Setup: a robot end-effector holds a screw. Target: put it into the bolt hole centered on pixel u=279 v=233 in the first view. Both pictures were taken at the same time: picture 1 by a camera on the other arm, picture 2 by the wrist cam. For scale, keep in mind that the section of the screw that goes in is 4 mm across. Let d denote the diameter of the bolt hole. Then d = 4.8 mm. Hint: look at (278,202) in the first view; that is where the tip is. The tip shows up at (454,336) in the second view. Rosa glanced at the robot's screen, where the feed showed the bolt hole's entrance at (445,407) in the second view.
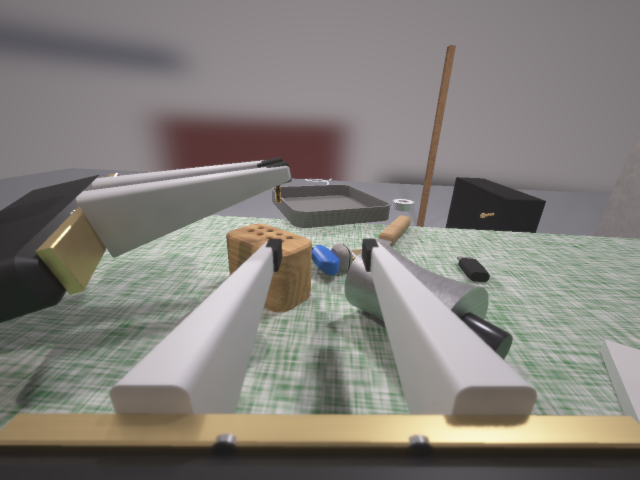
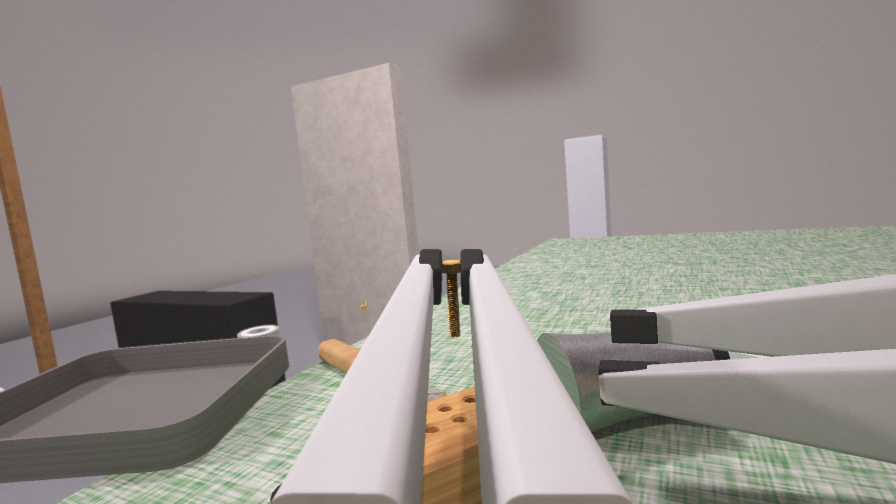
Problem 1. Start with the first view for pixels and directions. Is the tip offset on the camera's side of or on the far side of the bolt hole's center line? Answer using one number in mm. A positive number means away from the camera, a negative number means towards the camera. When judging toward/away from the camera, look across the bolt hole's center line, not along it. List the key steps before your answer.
The first view: tip at (278,202), bolt hole at (279,233)
The second view: tip at (454,336), bolt hole at (445,407)
Let g be the gap along the axis, d the offset away from the first view's camera, and s the offset to the right in the first view
s ≈ -0.3 mm
In the first view it looks 22.0 mm out along the axis: 0.94 g + 0.35 d = 22.0
In the second view it looks 5.4 mm across the axis (right is positive): -0.96 d + 0.29 s = 5.4
Solving: g = 25.5 mm, d = -5.7 mm
Answer: -5.7
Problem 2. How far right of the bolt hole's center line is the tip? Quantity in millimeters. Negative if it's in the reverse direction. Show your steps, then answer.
Tip at (278,202), bolt hole at (279,233)
Gap along the axis ≈ 25.6 mm
Pushed straight in, it lands at (279,236)
Its miss has a component of 0.4 px left
Scale that way ≈ 1.37 px/mm
Offset = 0.4 / 1.37 = 0.3 mm
Answer: -0.3
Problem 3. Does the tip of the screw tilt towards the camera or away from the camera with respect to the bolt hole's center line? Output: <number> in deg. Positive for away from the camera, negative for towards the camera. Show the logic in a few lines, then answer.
If it were straight, the screw would be seen about 76° from end-on
It's seen about 73° from end-on
Its upper end leans 76 - 73 = 3° towards the camera, so its tip points away from the camera
Answer: +3
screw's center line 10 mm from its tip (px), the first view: (277,188)
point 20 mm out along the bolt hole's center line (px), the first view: (278,208)
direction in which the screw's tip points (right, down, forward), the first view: [-0.02, 0.91, 0.42]
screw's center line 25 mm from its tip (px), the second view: (451,263)
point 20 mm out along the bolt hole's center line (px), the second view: (440,351)
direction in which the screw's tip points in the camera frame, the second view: [0.05, 0.99, 0.16]
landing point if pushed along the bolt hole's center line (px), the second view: (461,408)
